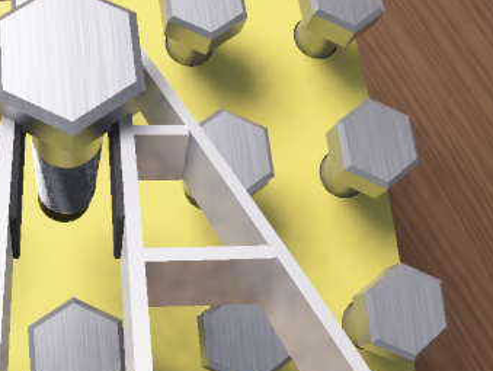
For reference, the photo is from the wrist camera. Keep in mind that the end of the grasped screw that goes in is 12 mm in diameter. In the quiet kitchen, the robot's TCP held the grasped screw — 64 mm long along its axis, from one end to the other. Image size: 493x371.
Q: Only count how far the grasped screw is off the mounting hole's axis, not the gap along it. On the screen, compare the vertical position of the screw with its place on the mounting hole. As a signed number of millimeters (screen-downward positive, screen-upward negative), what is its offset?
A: +4.5 mm

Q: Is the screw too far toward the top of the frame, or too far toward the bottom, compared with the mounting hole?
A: Too far toward the bottom
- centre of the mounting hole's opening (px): (64, 196)
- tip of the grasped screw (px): (66, 186)
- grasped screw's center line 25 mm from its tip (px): (66, 148)
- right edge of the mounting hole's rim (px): (91, 196)
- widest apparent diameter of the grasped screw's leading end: 57 px
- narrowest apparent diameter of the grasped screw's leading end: 54 px
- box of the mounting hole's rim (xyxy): [37, 170, 90, 222]
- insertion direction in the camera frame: [0.00, 0.37, 0.93]

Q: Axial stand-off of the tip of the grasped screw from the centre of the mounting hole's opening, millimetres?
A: Hard to tell when looking along the axis: probably 10 to 29 mm. A side view would settle it.
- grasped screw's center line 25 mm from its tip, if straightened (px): (66, 148)
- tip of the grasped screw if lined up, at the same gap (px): (63, 165)
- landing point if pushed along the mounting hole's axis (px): (66, 215)
